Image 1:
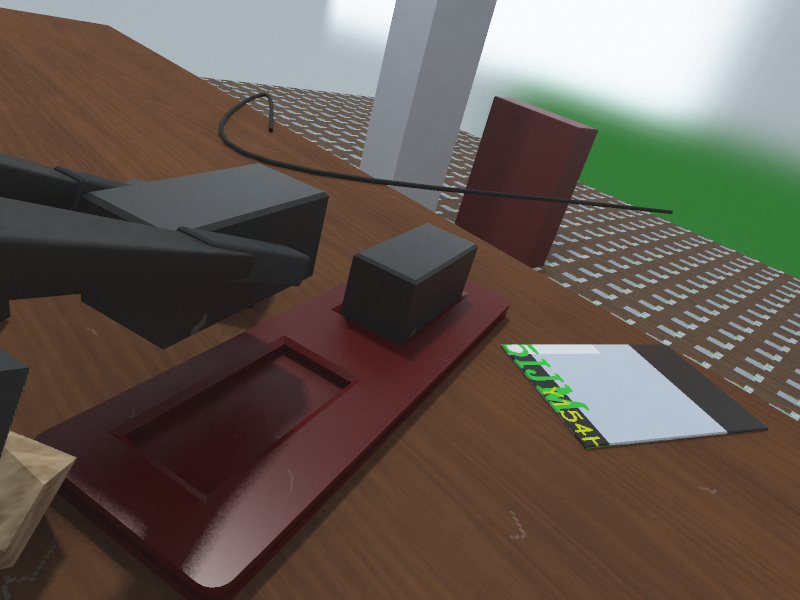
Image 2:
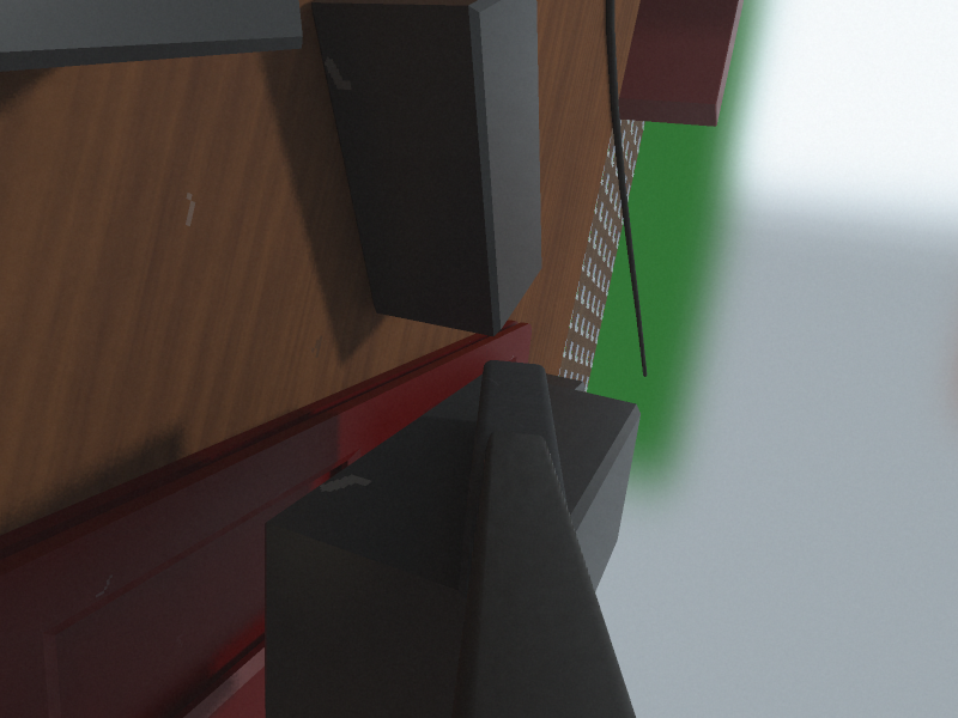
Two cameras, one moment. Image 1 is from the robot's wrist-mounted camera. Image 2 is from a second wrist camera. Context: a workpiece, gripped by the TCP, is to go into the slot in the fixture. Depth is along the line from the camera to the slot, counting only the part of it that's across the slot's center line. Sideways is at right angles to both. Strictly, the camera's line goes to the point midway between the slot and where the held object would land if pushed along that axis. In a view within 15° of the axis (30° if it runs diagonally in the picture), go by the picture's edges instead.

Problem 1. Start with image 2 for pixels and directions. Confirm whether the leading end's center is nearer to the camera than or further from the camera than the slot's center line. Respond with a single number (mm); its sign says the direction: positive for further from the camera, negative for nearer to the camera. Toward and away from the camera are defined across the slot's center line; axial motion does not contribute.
-9.0
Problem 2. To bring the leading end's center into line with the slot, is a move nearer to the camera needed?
No
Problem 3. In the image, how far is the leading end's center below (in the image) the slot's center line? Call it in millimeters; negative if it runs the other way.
-17.9
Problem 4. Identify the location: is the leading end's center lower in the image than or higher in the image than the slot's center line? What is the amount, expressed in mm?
17.9 mm higher
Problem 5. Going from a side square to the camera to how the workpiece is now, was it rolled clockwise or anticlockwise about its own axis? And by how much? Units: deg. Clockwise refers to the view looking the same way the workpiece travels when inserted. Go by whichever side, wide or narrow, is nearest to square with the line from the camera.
34° anticlockwise
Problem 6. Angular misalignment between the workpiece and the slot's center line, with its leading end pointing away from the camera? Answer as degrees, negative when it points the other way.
-1
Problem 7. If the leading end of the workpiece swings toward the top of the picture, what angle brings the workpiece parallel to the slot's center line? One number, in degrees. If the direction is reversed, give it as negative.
0
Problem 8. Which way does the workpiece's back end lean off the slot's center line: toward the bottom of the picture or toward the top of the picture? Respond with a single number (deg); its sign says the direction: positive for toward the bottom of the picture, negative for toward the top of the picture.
0
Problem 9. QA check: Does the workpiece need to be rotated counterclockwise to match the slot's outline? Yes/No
No
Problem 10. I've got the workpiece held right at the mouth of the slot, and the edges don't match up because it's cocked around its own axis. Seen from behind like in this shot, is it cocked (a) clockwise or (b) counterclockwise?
b
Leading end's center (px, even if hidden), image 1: (212, 290)
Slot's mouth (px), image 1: (253, 401)
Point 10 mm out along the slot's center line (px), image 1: (258, 368)
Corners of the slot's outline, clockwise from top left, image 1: (123, 431), (284, 340), (352, 379), (206, 491)
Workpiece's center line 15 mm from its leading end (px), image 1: (218, 233)
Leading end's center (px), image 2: (395, 504)
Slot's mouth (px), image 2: (244, 602)
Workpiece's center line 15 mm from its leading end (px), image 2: (505, 539)
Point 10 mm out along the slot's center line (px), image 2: (303, 626)
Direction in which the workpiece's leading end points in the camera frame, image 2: [-0.92, -0.21, 0.33]
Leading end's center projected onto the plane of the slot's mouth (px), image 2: (266, 464)
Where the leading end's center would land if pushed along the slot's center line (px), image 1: (205, 358)
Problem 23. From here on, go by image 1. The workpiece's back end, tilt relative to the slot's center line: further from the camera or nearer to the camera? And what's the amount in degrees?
0°
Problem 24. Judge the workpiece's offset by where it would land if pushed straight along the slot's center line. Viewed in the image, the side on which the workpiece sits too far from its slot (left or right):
Left
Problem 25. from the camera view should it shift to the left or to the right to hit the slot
to the right
